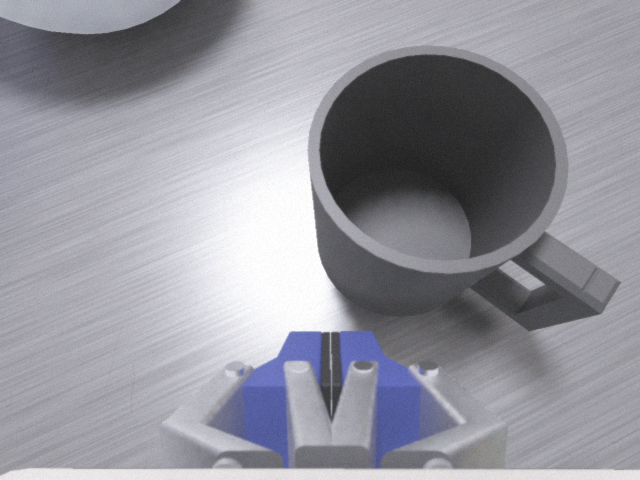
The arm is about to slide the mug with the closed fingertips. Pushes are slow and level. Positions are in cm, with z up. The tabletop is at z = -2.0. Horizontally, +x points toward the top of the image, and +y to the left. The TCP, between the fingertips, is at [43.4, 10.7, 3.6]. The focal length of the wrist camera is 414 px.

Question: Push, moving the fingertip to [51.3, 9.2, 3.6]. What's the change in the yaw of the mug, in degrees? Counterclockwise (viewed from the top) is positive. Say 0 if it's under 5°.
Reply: -45

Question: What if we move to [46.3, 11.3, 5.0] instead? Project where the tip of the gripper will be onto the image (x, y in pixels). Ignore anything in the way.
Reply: [307, 261]

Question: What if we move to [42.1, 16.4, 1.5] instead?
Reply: [165, 409]

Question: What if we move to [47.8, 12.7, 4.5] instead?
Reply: [266, 218]

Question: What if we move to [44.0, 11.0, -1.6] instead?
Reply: [324, 355]
